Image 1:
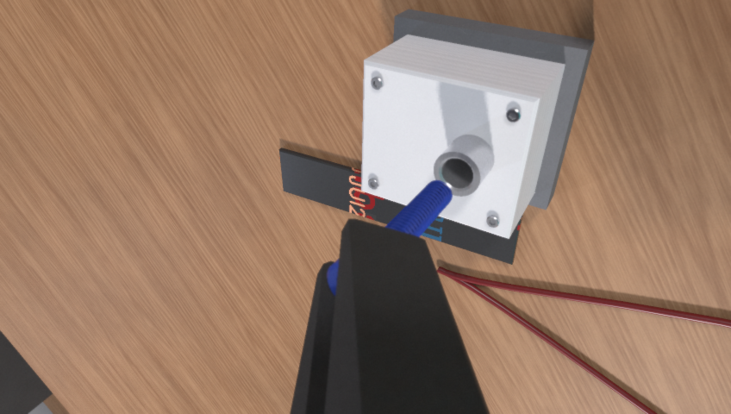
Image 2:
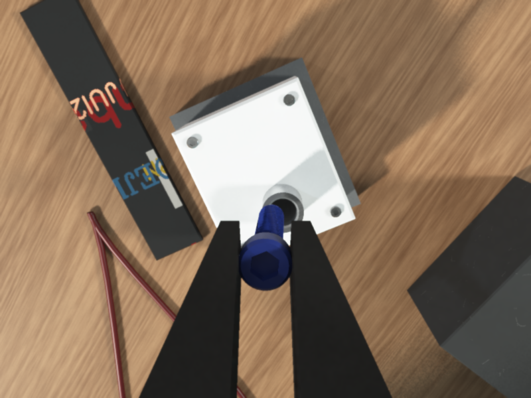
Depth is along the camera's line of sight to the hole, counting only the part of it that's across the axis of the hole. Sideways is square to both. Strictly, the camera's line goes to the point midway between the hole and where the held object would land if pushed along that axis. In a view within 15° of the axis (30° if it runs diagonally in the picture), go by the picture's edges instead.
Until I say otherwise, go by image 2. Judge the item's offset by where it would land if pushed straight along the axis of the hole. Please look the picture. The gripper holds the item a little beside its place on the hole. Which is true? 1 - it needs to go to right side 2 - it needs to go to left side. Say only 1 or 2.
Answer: 1
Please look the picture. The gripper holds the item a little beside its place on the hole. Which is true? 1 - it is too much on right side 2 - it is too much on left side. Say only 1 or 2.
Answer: 2
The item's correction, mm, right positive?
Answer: 3.6 mm
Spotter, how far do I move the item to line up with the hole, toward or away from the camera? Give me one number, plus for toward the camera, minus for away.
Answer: -0.7 mm
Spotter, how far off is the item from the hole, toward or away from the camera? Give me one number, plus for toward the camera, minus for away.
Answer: +0.7 mm
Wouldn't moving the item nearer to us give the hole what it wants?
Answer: No
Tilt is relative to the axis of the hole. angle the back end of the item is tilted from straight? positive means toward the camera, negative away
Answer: +2.3°
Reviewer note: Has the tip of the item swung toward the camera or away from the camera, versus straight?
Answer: The tip has swung 2.3° away from the camera.
